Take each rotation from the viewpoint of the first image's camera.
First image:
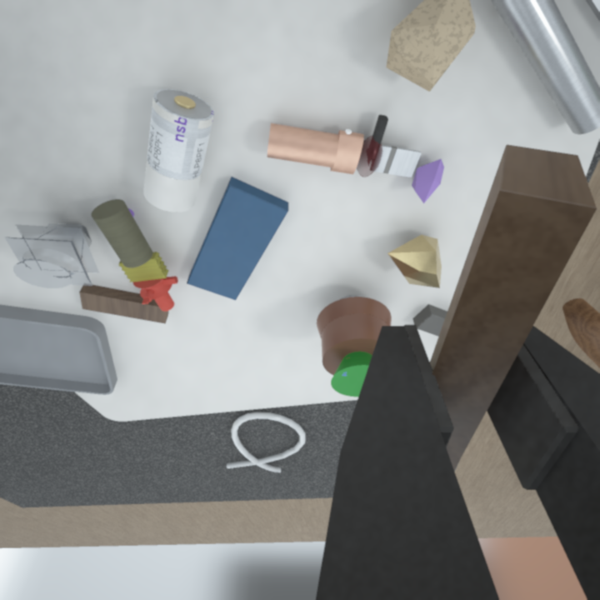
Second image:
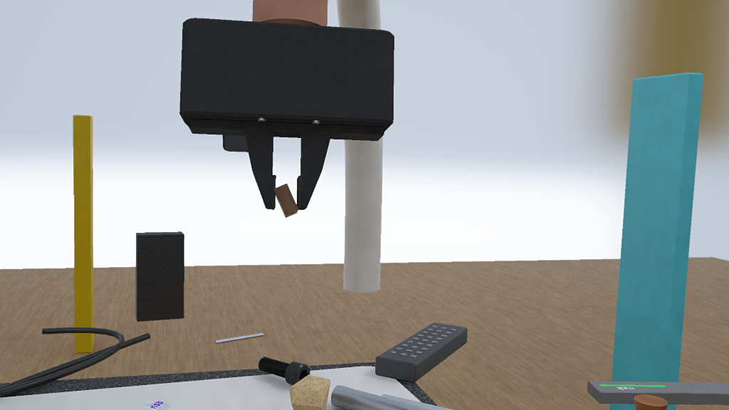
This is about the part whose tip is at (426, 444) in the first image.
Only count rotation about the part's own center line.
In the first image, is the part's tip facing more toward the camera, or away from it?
away

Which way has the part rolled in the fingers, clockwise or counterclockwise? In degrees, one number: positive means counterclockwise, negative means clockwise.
-25

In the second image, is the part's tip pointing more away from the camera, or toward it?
toward
